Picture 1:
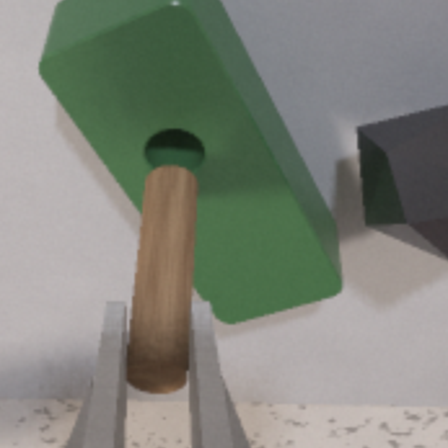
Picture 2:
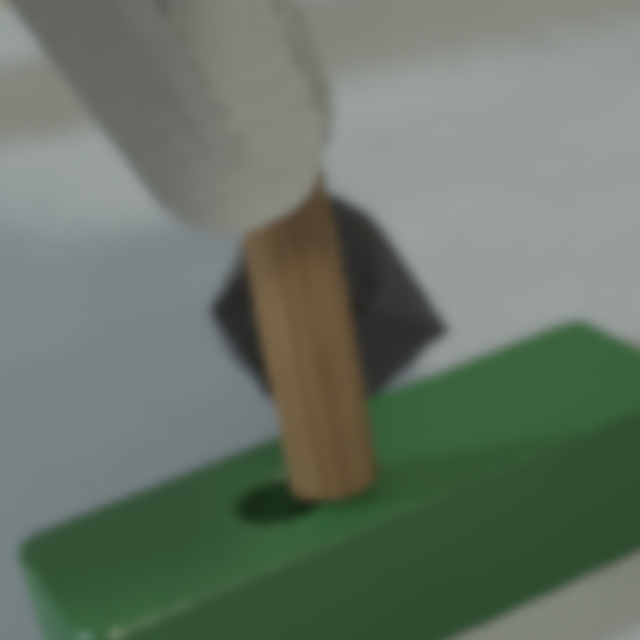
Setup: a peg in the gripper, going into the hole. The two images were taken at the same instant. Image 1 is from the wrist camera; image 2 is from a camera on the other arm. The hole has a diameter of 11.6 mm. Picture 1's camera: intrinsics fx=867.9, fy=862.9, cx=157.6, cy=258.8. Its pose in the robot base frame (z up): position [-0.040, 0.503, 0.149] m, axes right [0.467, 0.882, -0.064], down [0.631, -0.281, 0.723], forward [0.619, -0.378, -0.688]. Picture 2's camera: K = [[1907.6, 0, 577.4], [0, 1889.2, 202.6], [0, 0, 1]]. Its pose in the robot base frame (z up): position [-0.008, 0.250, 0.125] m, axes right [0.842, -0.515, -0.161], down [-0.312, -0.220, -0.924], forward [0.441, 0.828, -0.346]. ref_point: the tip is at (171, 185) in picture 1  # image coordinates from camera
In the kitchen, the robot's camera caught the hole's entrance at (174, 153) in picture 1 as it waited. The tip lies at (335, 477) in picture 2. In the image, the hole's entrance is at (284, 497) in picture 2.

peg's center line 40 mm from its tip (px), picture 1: (158, 351)
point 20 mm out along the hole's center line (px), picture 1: (168, 225)
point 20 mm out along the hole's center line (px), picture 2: (247, 348)
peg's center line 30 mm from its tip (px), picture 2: (291, 247)
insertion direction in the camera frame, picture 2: [0.16, 0.92, 0.35]
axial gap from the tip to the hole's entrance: 2 mm
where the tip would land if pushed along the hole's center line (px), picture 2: (337, 489)
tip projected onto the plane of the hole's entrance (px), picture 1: (172, 179)

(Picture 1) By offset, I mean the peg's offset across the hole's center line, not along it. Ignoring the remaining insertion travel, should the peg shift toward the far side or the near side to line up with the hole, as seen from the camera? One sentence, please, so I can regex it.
It should shift toward the near side.

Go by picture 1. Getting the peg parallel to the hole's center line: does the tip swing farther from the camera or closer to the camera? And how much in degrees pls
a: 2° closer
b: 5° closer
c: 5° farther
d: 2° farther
d

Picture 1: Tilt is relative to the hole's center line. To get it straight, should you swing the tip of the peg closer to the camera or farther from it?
farther

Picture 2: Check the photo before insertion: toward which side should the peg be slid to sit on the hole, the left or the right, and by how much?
The left, 6 mm

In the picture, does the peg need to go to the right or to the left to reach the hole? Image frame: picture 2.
It needs to go to the left.
